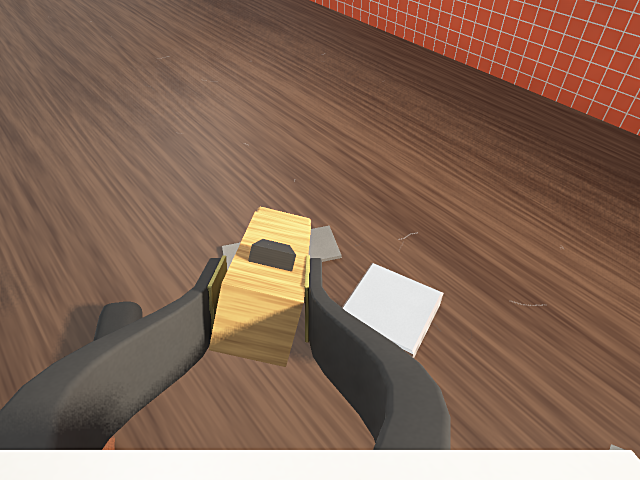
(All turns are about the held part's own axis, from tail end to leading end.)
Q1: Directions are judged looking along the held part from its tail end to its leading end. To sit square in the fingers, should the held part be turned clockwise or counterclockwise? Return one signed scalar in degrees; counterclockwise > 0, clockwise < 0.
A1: 14.0
